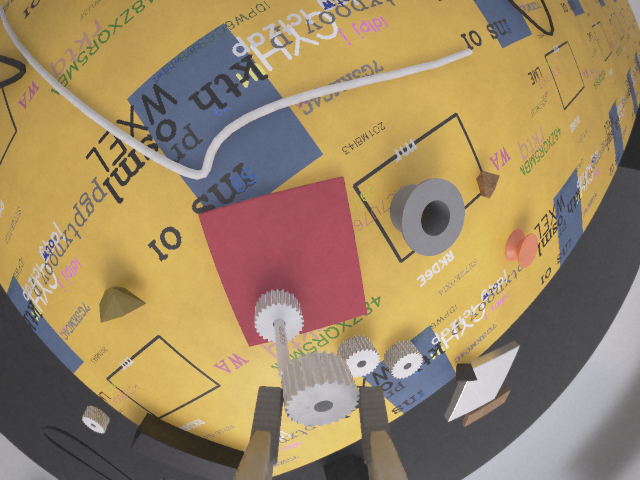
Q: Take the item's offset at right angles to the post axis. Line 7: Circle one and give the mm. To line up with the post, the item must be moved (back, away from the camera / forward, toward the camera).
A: Back, away from the camera, 4 mm

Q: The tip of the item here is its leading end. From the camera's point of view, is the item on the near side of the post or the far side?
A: The near side.

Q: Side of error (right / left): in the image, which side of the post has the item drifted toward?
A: Right

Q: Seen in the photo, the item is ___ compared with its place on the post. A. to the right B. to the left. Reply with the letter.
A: A

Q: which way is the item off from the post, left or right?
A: right
